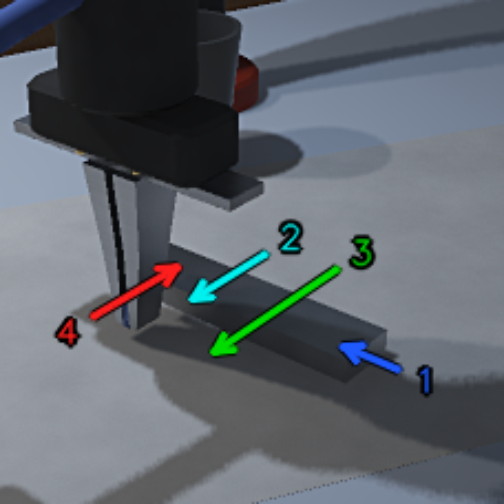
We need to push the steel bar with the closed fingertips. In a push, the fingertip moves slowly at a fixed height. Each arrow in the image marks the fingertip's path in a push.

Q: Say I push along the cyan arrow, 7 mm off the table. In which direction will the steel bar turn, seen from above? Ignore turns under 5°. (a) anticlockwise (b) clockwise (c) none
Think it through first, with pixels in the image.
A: The push goes from [265, 254] to [192, 299].
In the image, it goes mostly left.
The center of mass is at [242, 303].
The push's line passes above the center of mass.
Pushing left, above the center of mass, turns it counterclockwise.
Answer: a
